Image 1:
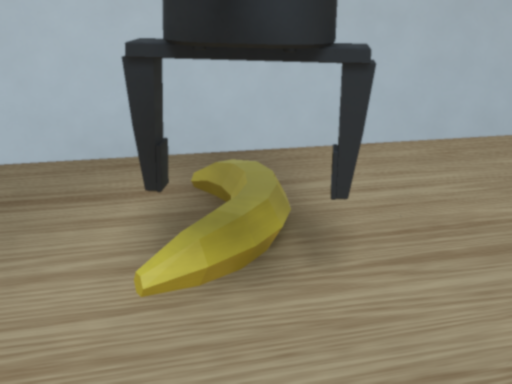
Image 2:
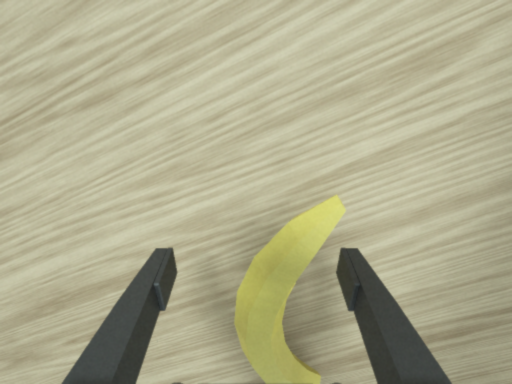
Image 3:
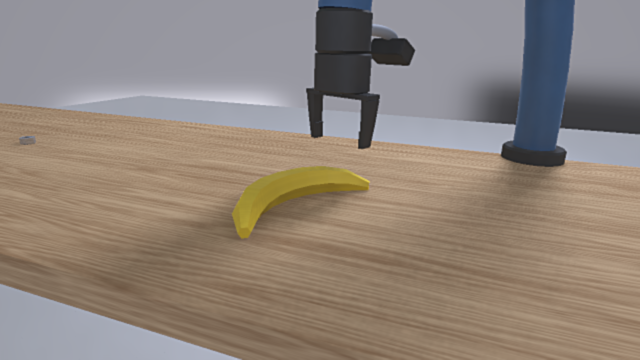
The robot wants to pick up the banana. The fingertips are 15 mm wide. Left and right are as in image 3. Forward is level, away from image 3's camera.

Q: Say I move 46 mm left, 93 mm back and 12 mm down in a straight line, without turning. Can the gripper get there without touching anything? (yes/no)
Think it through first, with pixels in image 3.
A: Path of the gripper's tip: (339, 142) to (297, 174)
Height above the table: 49 mm to 37 mm
Nothing is in the way.
Answer: yes
